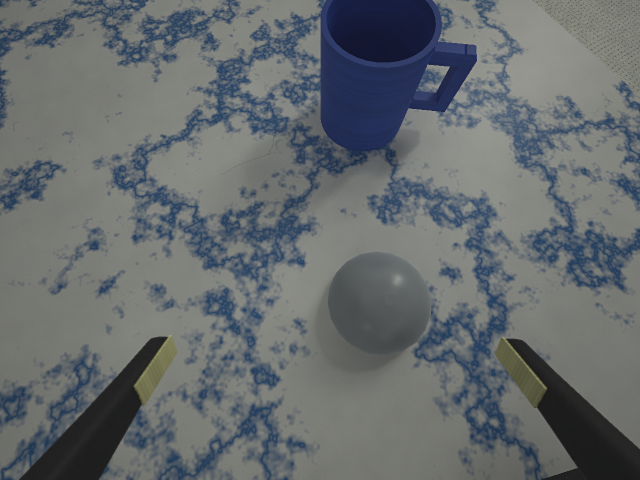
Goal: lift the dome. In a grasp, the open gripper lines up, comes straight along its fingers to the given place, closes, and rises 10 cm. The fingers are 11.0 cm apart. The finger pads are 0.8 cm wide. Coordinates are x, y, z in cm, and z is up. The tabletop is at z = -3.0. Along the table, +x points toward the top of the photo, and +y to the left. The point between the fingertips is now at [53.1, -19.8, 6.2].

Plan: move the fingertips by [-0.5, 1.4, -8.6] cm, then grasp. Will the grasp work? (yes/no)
no

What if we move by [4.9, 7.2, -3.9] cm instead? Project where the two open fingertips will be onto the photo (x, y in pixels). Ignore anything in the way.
[95, 235] and [298, 236]

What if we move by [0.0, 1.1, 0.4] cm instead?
[135, 345] and [473, 347]

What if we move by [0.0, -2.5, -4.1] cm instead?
[270, 332] and [492, 333]

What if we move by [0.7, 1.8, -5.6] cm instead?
[199, 316] and [395, 317]
